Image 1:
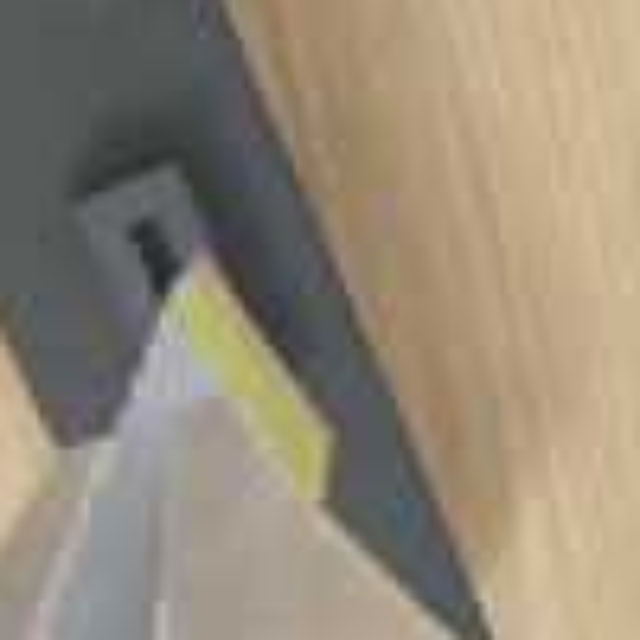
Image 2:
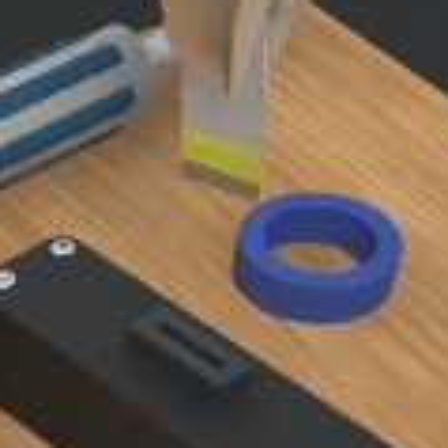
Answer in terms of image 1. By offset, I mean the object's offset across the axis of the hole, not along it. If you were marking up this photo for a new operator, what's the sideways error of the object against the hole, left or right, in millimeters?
Right, 4.6 mm
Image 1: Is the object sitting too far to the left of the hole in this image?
No
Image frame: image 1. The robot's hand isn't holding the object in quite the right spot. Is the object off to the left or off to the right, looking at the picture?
It's off to the right.
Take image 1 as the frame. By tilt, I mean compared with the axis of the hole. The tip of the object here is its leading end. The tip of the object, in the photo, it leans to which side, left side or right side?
right
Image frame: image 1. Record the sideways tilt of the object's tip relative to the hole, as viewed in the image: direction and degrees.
Right, 11°
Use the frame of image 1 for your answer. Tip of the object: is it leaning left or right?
Right.
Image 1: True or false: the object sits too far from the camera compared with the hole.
False
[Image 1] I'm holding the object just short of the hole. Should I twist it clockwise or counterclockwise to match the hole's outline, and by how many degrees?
Clockwise, 11 degrees.
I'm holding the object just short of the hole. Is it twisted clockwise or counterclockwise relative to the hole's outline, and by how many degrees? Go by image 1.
Counterclockwise, 11 degrees.
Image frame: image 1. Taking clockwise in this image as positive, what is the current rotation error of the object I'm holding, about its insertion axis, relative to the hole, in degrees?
-11°
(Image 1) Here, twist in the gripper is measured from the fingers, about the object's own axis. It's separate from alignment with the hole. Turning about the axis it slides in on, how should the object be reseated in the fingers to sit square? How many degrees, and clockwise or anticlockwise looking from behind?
12 degrees clockwise
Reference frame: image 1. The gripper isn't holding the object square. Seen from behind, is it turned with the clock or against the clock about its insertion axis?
It's turned against the clock.
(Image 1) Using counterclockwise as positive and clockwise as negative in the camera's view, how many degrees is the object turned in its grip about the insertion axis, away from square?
+12°
